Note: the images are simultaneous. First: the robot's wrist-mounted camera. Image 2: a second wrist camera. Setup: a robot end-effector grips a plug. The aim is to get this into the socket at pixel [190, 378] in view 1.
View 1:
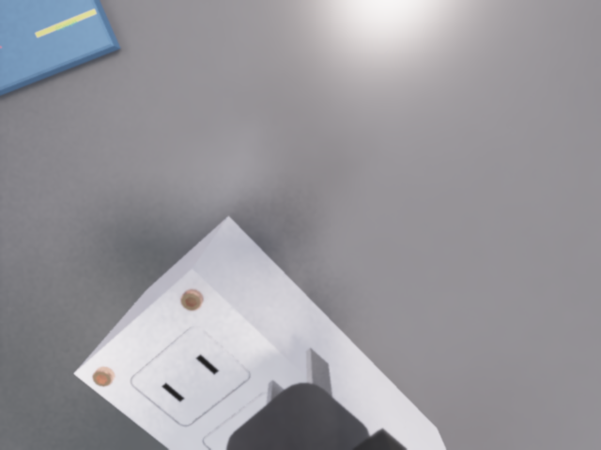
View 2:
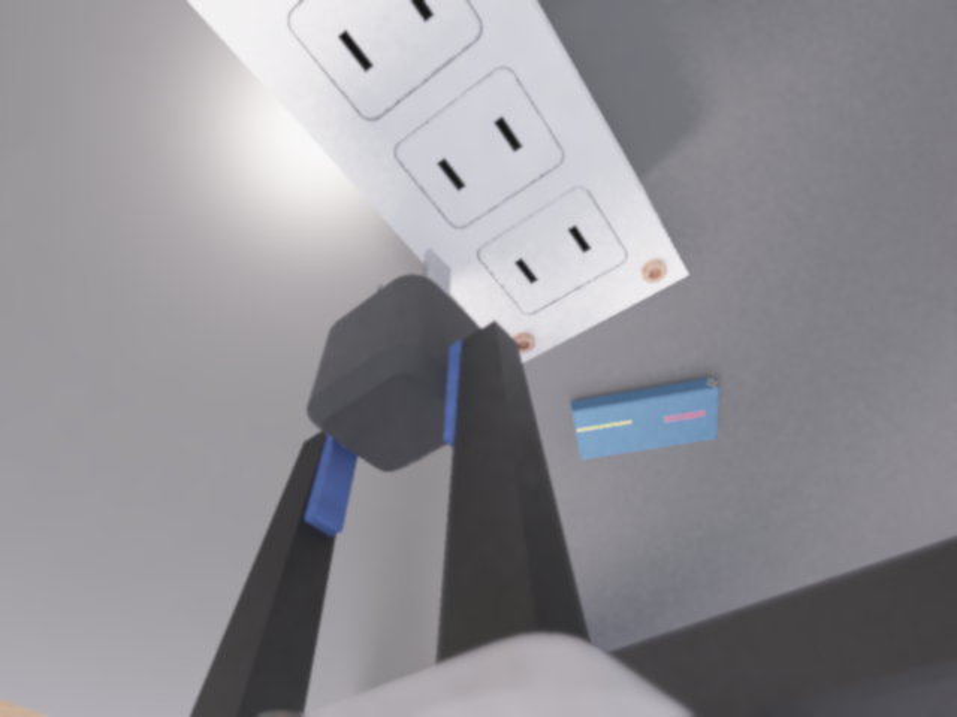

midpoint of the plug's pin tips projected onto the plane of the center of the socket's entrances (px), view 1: (298, 361)
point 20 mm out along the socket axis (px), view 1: (163, 444)
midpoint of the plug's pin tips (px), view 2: (414, 276)
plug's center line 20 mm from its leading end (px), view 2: (406, 338)
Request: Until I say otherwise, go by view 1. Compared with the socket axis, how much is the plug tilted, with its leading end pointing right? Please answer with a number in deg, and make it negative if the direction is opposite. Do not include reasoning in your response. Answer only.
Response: 0.1
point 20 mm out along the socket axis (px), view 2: (564, 312)
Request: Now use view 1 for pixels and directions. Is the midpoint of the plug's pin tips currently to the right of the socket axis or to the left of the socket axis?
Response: right
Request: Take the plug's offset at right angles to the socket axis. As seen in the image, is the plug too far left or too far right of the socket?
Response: Too far right
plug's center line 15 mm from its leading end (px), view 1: (298, 420)
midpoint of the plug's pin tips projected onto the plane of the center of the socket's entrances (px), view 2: (415, 265)
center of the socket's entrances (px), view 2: (552, 255)
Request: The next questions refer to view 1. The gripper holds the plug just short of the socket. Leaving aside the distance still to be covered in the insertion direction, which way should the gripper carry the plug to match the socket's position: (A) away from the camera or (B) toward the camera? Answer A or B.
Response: A
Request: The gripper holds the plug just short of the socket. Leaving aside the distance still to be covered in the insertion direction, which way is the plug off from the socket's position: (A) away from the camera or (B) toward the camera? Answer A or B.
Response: B
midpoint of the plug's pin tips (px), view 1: (298, 372)
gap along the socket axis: 4.4 mm
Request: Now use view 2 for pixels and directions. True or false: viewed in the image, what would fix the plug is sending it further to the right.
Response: True
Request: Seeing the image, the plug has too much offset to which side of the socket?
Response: The left
